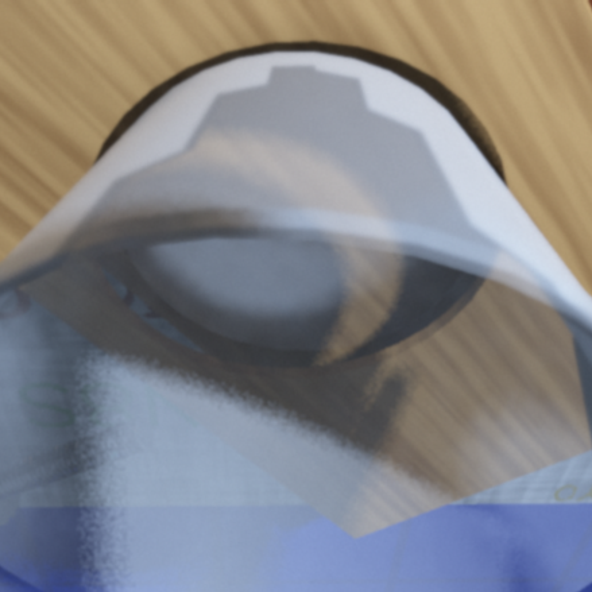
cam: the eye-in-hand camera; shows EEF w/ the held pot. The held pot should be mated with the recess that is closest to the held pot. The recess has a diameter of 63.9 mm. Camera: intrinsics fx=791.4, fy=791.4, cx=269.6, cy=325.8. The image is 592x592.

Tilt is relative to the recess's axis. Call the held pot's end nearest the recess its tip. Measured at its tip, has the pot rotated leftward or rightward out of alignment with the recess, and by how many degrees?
Rightward, 5°
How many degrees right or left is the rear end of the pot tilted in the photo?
5° left.
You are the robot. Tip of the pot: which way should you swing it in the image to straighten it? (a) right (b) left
b
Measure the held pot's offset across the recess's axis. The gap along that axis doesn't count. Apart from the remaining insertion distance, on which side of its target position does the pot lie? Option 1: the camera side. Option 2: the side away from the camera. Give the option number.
1
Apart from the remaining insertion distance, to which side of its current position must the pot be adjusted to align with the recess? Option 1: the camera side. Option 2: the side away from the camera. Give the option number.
2
